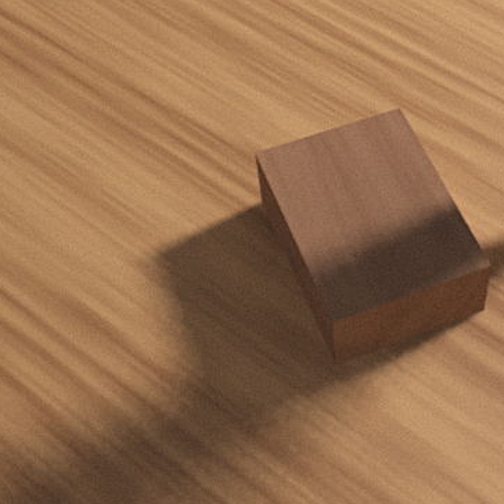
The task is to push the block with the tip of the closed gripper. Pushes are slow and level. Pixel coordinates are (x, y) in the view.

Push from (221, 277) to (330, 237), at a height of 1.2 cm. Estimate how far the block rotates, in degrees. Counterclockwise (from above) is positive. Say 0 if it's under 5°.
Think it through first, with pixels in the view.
In the view, it goes mostly right.
The center of mass is at (369, 231). Projected to the push's height, it's at (369, 224).
The push's line passes through the center of mass.
Pushing right, through the center of mass, slides it with almost no turn.
Answer: 0
